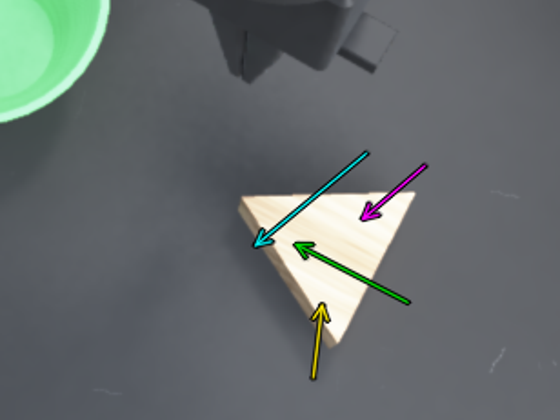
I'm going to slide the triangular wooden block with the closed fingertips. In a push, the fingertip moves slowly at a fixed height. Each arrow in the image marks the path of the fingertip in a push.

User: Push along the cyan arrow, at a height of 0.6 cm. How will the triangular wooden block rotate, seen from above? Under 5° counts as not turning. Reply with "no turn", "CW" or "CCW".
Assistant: CCW
